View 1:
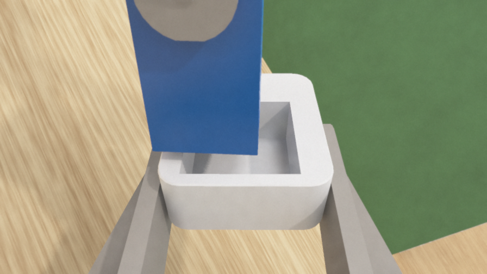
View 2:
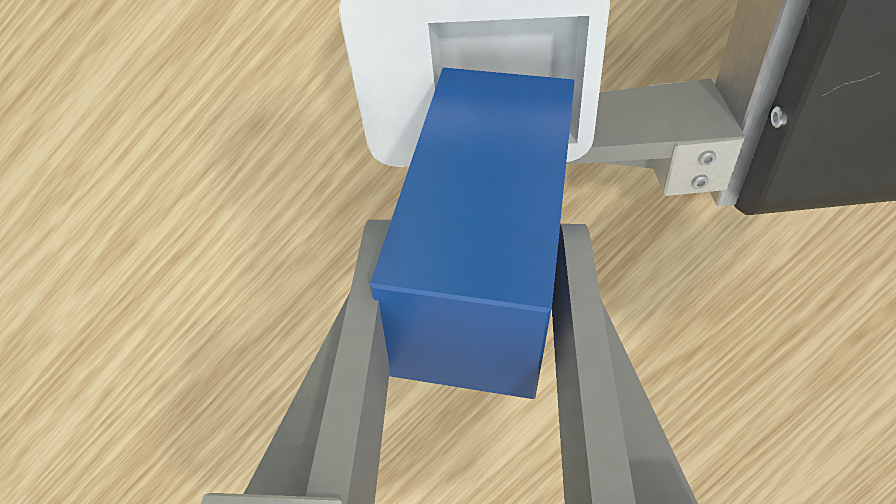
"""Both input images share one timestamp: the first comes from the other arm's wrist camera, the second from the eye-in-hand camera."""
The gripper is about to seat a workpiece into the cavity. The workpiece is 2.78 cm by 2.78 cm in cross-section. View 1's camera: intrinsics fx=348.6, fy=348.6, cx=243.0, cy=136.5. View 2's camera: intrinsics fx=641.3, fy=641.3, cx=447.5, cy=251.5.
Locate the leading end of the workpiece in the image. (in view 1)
(212, 126)

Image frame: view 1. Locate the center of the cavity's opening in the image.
(240, 133)

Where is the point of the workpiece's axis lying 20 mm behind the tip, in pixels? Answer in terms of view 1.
(208, 62)

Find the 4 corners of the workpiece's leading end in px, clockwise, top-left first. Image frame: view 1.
(177, 103), (258, 106), (255, 155), (155, 151)

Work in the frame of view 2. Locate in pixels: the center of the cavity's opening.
(508, 87)

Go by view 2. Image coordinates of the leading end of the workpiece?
(504, 125)

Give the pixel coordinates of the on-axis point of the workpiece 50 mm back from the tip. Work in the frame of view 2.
(468, 301)

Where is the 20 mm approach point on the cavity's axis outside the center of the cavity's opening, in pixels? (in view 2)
(509, 147)

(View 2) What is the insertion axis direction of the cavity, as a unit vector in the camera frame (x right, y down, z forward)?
[0.05, -0.75, 0.66]

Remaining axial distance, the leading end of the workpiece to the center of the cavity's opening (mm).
2.1 mm

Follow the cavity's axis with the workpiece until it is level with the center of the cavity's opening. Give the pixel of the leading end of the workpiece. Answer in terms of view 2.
(504, 119)

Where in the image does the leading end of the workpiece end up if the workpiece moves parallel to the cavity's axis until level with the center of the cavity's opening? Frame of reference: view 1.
(212, 131)

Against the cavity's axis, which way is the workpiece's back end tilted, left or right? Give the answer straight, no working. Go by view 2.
left

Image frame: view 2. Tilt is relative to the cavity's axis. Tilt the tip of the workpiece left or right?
Left

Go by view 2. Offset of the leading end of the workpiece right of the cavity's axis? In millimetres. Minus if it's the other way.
-1.0

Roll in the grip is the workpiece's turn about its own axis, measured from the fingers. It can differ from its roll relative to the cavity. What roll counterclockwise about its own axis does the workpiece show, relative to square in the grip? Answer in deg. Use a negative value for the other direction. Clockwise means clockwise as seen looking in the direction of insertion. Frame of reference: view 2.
0.0

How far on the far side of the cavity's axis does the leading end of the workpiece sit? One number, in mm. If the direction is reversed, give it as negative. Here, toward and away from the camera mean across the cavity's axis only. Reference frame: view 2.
8.4

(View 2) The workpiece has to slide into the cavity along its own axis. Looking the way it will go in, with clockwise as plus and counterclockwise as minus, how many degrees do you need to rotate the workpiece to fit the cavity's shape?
-3.4°
